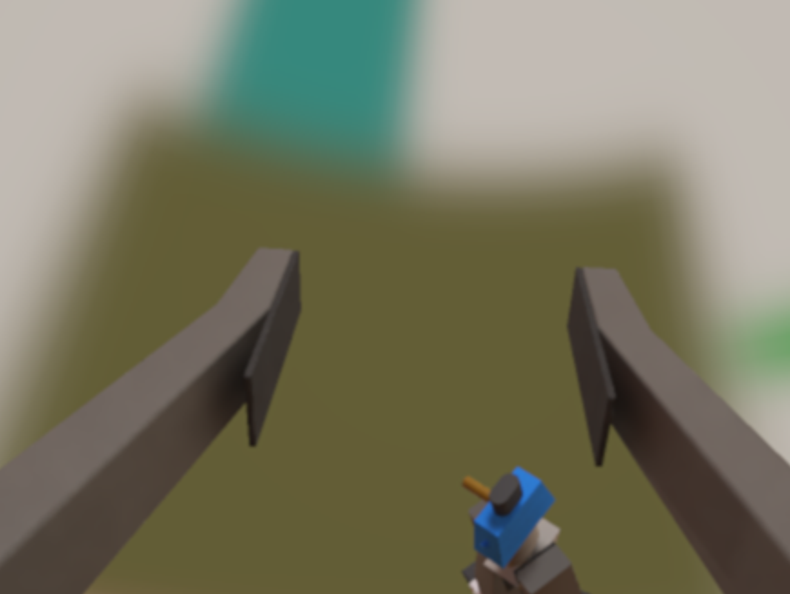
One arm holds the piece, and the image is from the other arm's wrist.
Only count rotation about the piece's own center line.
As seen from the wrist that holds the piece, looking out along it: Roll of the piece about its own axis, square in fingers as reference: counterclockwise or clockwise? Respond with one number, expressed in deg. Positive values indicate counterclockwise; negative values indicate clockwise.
-17.8

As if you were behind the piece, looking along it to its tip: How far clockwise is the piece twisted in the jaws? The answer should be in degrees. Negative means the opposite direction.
17.8

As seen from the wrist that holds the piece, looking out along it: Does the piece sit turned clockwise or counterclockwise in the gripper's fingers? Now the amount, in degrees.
17.8° clockwise

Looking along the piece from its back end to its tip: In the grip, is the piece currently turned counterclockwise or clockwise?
clockwise
